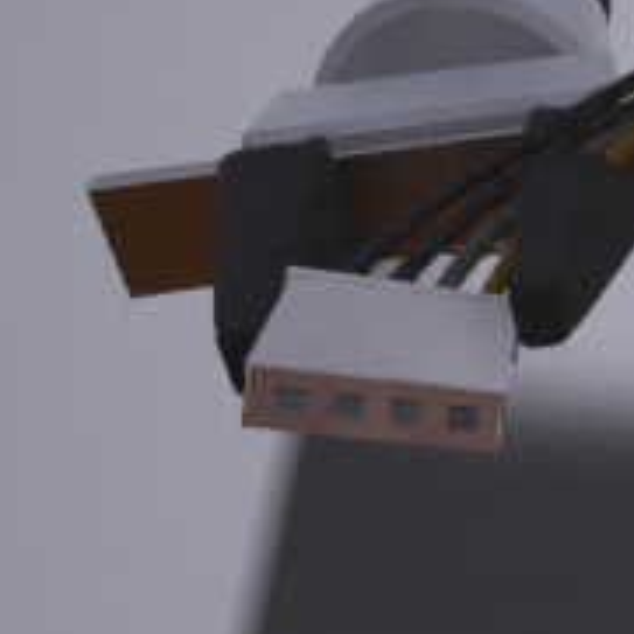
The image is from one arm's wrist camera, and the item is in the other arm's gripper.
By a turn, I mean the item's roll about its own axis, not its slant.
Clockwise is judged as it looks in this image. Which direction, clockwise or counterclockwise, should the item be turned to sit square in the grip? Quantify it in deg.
Counterclockwise, 19.9 deg
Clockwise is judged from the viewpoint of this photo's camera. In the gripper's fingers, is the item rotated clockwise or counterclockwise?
Clockwise
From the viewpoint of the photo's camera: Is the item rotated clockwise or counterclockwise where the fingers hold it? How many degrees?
Clockwise, 19.9 deg
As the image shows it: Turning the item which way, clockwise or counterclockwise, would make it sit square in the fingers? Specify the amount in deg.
Counterclockwise, 19.9 deg
